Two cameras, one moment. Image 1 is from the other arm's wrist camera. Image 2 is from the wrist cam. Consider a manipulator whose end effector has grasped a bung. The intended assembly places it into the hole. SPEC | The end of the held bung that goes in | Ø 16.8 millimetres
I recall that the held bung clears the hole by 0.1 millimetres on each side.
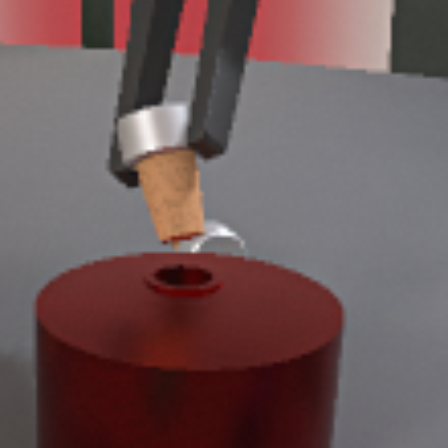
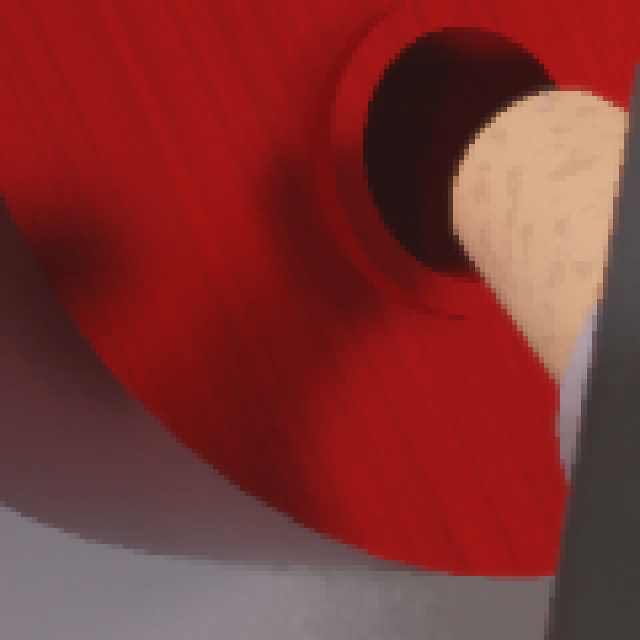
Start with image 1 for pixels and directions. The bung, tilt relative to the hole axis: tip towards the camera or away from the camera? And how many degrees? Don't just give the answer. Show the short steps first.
If it were straight, the bung would be seen about 71° from end-on
It's seen about 98° from end-on
Its rear end leans 98 - 71 = 27° away from the camera, so its tip points towards the camera
=> 27° towards

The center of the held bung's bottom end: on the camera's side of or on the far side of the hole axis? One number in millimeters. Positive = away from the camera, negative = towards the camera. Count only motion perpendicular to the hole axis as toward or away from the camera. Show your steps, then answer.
Image 1: tip at [182, 237], hole at [183, 276]
Image 2: tip at [546, 185], hole at [474, 153]
Let g be the gap along the axis, d the offset away from image 1's camera, and s the offset to the right in image 1
s ≈ -0.5 mm
In image 1 it looks 10.8 mm out along the axis: 0.94 g + 0.35 d = 10.8
In image 2 it looks 4.0 mm out along the axis: 0.56 g - 0.59 d - 0.58 s = 4.0
Solving: g = 10.2 mm, d = 3.4 mm
=> 3.4

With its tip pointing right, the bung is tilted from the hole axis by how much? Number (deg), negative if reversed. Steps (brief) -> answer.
Tip at [182, 237]
30 mm back along its center line: [160, 136]
If it were straight, that would be at [184, 134]
The difference has a component of 25.1 px left
At about 3.58 px/mm, that's 25.1 / 3.58 = 7.0 mm
Its rear end leans asin(7.0 / 30) = 13° that way, so its tip points right
=> 13
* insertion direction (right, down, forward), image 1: [0.02, 0.90, 0.44]
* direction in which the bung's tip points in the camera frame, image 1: [0.19, 0.98, -0.04]
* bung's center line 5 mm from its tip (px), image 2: [584, 219]
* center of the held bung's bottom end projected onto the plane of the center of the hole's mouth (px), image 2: [455, 199]
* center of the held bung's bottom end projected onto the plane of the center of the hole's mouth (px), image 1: [181, 271]
